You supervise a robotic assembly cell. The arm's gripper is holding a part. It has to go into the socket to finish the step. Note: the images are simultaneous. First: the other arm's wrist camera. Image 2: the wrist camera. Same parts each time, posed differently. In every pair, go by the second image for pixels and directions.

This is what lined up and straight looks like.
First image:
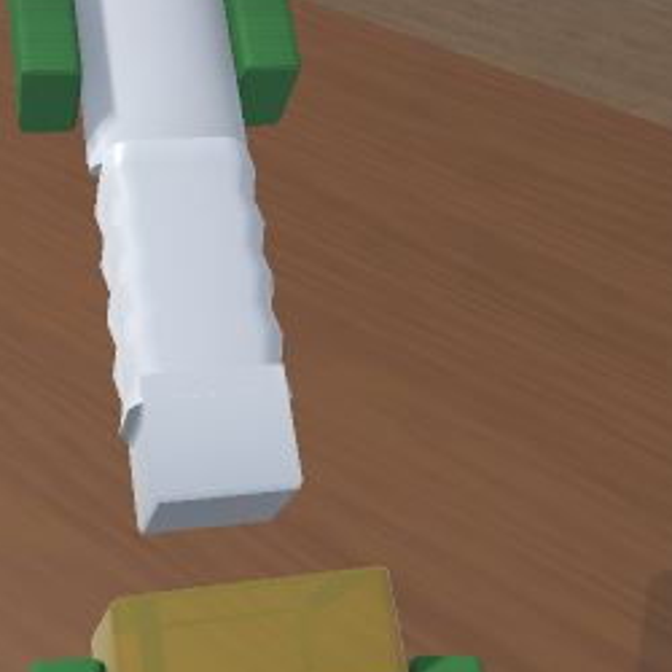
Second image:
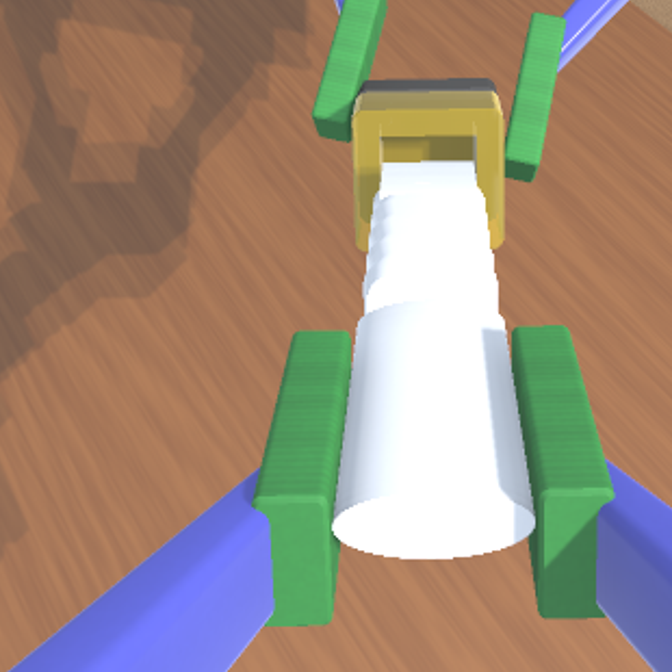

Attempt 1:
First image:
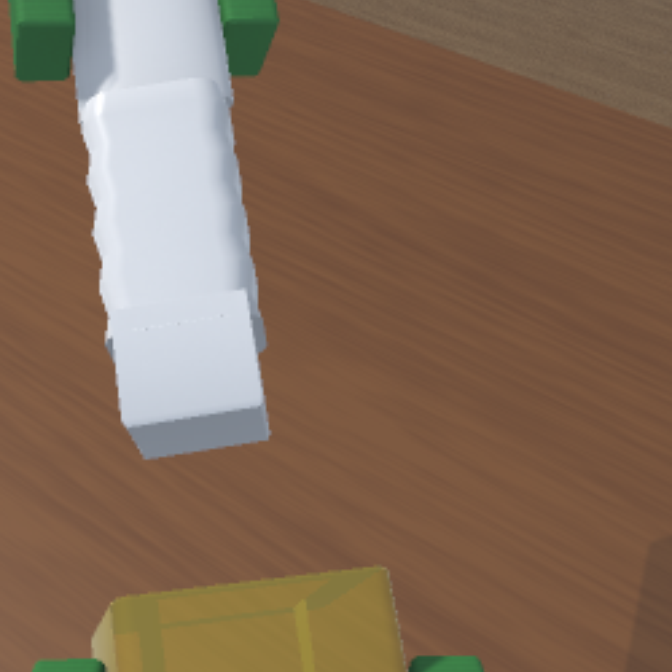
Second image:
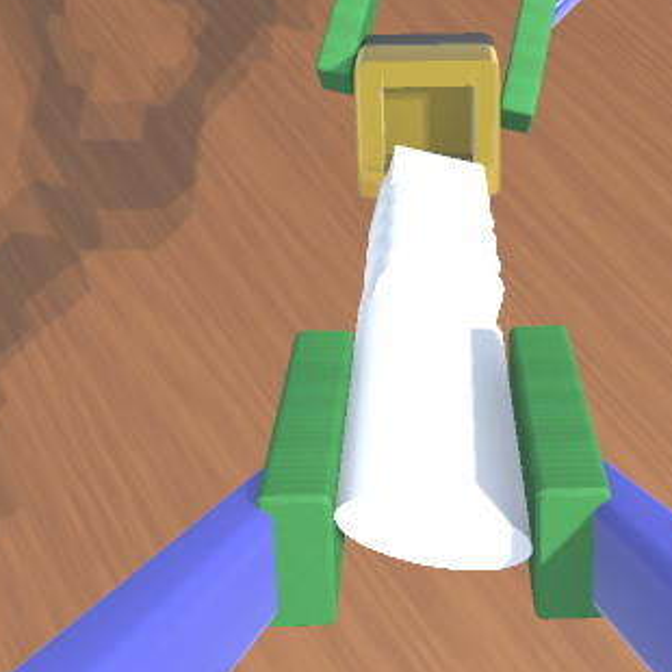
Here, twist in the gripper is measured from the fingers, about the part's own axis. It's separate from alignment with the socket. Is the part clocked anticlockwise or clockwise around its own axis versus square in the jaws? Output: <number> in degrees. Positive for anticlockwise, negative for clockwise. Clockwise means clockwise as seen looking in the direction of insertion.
-15

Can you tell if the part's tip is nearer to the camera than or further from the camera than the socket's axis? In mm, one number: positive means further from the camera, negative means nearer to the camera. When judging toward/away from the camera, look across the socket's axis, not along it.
4.6

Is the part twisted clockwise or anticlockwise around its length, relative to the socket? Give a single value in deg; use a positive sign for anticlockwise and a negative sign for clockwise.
-15

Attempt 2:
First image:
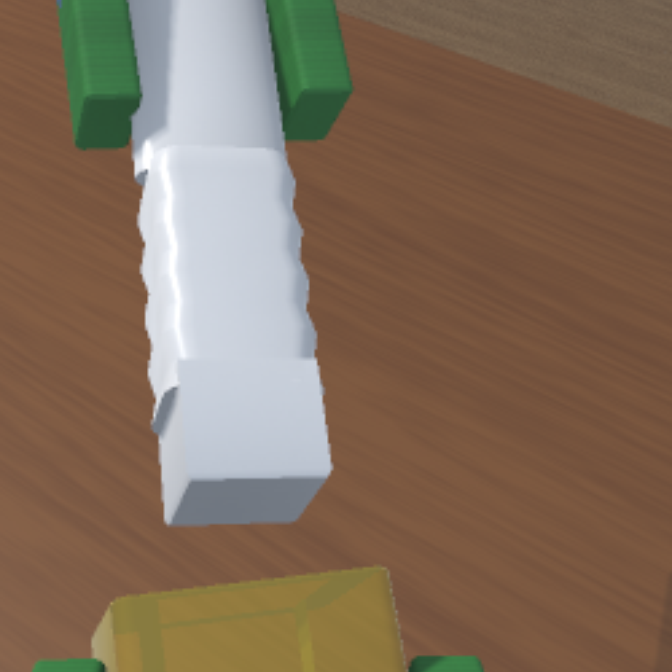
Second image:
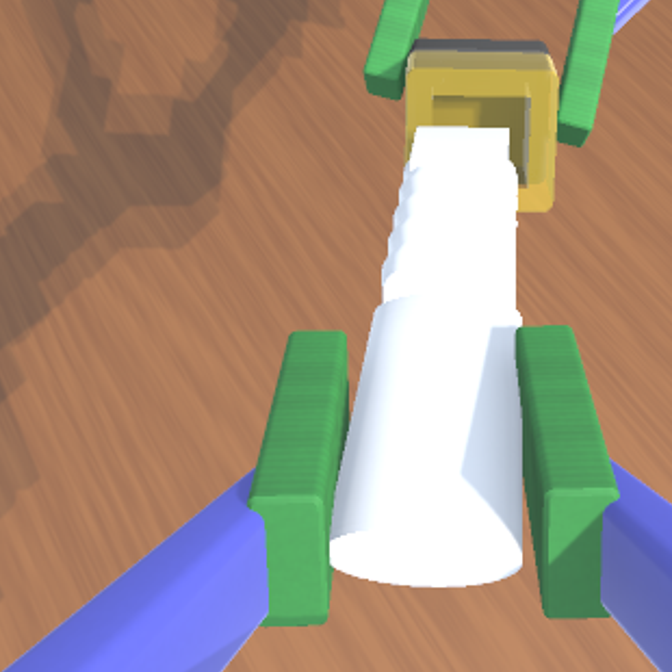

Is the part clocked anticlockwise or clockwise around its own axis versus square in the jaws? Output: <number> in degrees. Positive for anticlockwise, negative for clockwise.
0

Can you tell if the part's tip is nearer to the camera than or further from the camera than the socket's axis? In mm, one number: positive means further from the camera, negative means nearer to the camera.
0.0

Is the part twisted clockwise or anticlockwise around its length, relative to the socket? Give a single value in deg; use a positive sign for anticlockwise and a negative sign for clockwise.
2

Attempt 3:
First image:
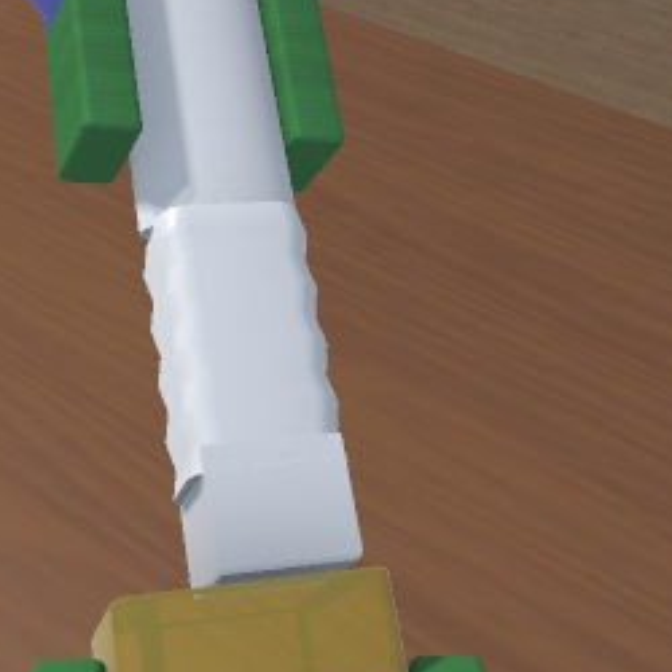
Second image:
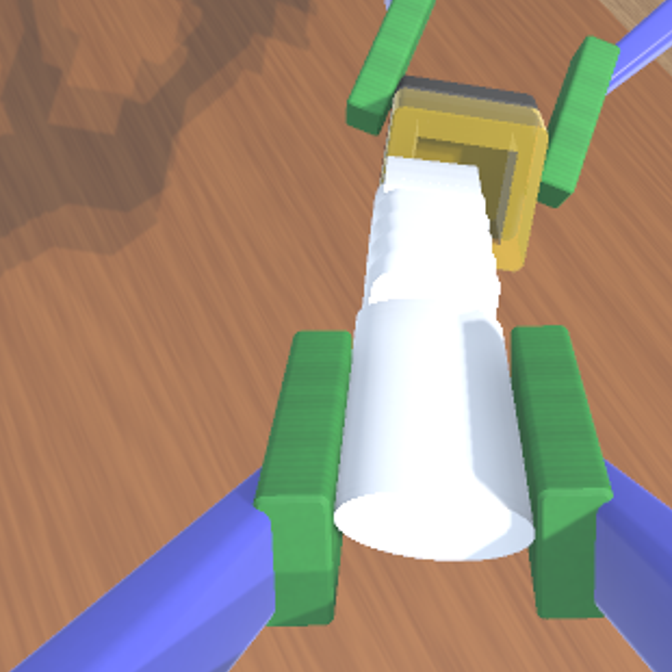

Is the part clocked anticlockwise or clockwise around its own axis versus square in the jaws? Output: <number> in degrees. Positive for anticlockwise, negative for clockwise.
-9

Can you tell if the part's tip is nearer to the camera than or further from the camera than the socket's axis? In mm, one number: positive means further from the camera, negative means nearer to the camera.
0.7

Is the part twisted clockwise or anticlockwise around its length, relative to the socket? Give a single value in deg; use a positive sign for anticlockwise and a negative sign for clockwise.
2

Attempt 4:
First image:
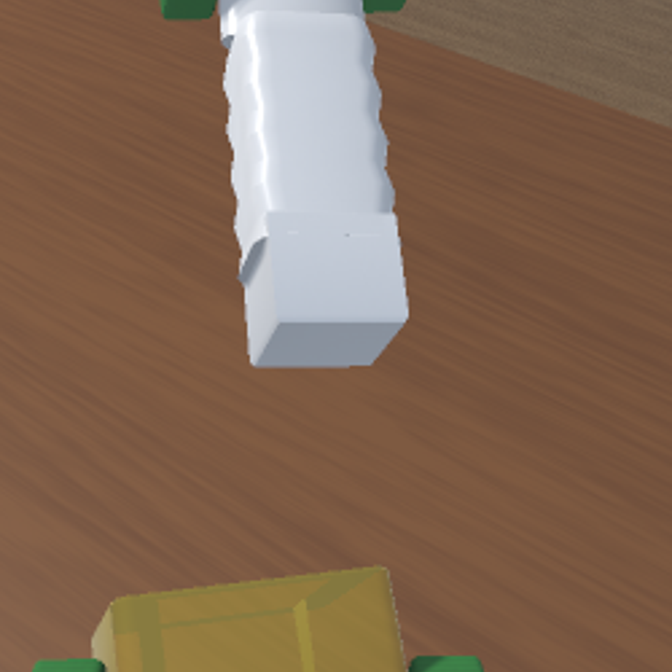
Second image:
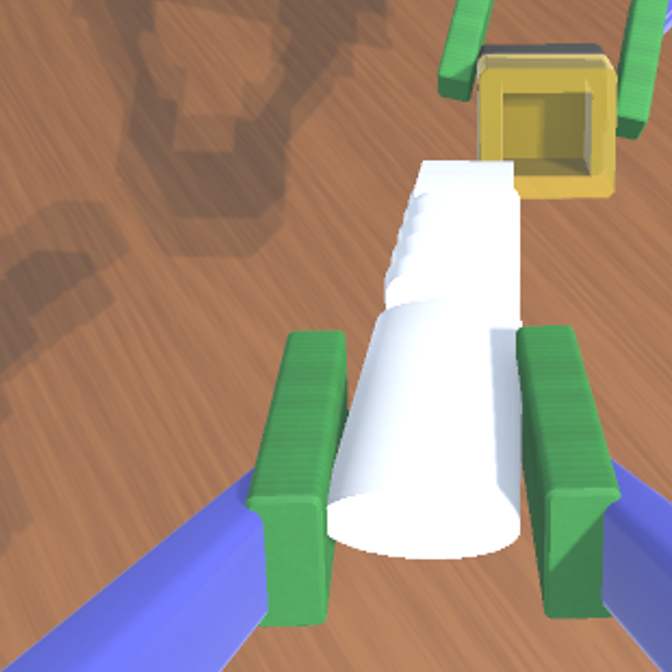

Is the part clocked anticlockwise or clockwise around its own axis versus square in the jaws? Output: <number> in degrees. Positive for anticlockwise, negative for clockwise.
0

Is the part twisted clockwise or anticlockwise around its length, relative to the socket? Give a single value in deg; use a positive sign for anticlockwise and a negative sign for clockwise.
0
